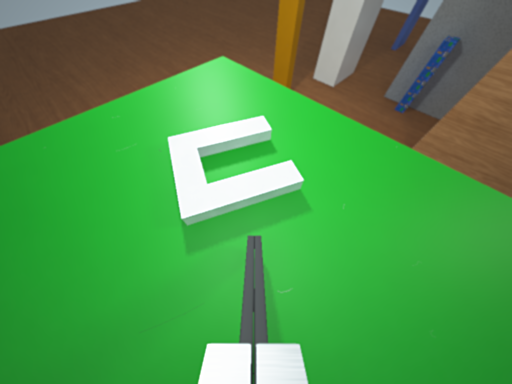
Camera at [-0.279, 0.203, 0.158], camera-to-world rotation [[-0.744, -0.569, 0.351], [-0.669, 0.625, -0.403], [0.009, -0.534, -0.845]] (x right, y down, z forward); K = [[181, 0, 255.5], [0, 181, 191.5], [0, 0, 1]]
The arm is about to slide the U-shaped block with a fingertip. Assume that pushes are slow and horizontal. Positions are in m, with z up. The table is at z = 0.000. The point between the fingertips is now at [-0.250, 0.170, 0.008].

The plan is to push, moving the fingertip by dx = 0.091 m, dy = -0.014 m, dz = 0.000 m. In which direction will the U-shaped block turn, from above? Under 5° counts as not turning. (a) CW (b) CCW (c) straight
a
